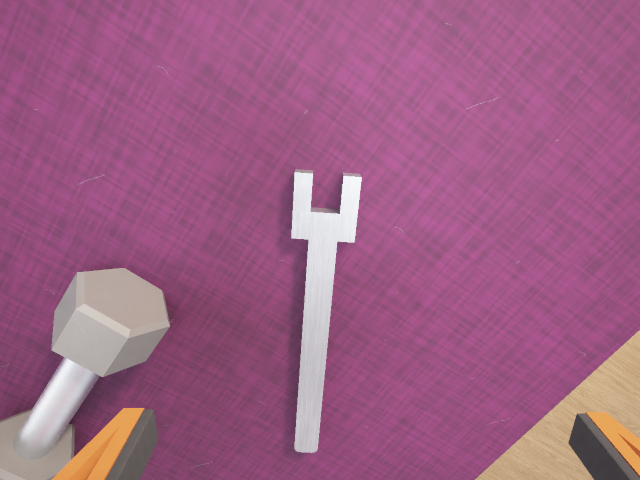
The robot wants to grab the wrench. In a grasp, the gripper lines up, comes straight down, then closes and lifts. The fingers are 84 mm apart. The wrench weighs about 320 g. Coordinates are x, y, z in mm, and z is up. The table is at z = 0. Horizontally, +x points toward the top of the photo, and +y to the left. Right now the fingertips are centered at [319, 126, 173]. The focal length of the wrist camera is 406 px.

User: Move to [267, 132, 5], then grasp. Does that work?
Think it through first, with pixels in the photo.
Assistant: Open fingertips: [257, 284] and [389, 286]
Their height above the table: 5 mm
Way in: clear.
The fingers overlap it by 5 mm from their tips.
Width at the pads: 17 mm
Once gripped, the pads press on it about 5° from head-on.
Weight: about 320 g
Center of mass: [316, 315], 22 mm horizontally from the middle of where it's gripped
The pads can hold that.
Answer: Yes
